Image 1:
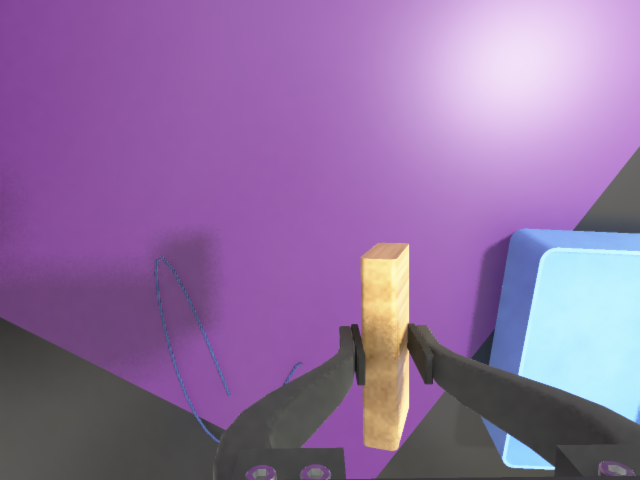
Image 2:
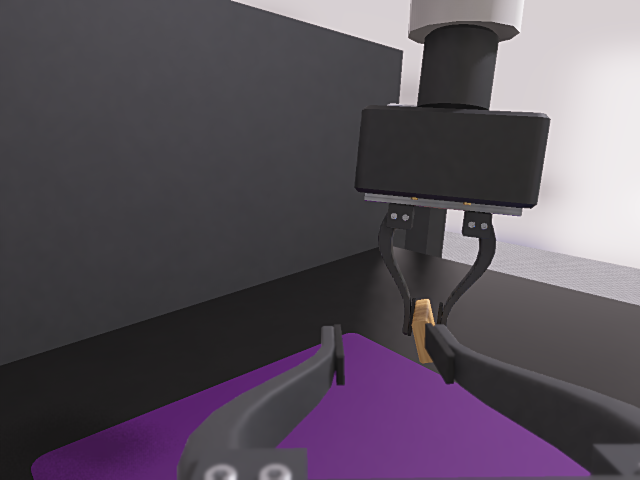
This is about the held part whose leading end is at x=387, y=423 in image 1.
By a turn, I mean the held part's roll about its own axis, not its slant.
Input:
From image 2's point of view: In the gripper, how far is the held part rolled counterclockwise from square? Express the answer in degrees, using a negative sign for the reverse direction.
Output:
19
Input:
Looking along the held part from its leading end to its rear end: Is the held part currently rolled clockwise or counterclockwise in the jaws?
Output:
Counterclockwise
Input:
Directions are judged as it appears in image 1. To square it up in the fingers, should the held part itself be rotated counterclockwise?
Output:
Yes
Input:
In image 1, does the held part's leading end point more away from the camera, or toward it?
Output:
Away
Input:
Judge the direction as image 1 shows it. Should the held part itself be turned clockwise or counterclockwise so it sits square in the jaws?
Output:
Counterclockwise
